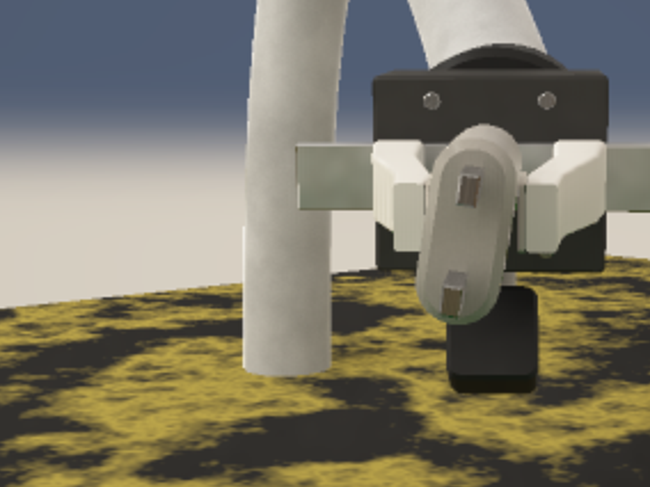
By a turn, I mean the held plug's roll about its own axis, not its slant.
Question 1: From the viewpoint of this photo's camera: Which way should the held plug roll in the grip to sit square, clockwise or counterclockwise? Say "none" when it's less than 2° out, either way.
Counterclockwise

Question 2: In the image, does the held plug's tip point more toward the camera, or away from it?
Toward

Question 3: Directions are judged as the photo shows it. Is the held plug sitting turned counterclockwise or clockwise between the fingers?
Clockwise
